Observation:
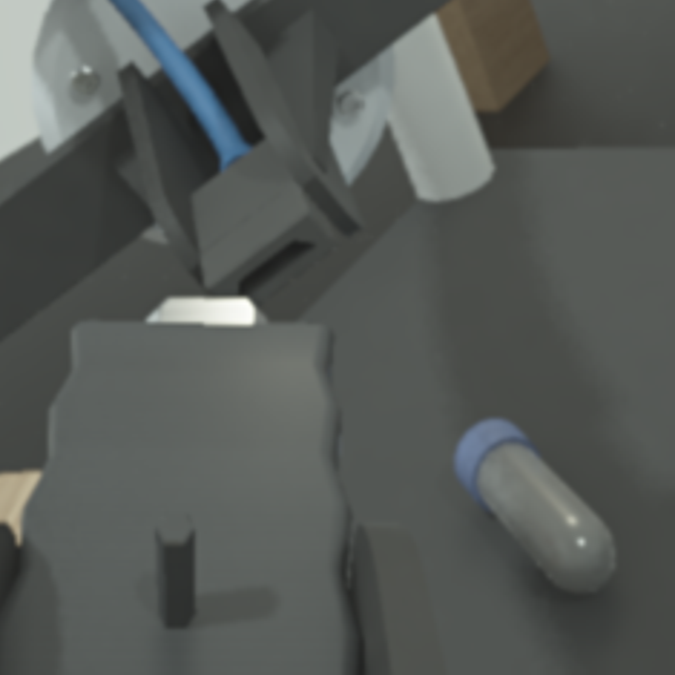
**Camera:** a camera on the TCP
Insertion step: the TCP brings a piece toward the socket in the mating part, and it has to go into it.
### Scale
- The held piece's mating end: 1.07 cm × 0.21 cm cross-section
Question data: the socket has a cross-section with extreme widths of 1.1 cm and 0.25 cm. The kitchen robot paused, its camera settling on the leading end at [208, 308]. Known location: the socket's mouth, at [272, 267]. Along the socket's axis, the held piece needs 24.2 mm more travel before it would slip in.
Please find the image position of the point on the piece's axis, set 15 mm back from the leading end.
[195, 460]
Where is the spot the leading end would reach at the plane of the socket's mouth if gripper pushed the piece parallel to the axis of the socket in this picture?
[188, 181]
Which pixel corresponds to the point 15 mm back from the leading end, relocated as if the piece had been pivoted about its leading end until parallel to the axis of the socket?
[228, 436]
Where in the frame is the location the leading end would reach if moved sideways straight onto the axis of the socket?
[316, 412]
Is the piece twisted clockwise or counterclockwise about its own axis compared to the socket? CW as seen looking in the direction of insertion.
Clockwise
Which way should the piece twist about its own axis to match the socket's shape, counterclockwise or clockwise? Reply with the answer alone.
Counterclockwise
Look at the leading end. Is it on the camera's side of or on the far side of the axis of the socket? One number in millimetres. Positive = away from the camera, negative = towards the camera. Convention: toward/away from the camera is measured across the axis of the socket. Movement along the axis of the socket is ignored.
-13
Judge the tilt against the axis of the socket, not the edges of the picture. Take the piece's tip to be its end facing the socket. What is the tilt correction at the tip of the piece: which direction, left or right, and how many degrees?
Left, 10°
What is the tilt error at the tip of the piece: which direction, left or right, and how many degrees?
Right, 10°
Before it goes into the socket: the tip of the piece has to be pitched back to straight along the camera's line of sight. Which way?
Away from the lens
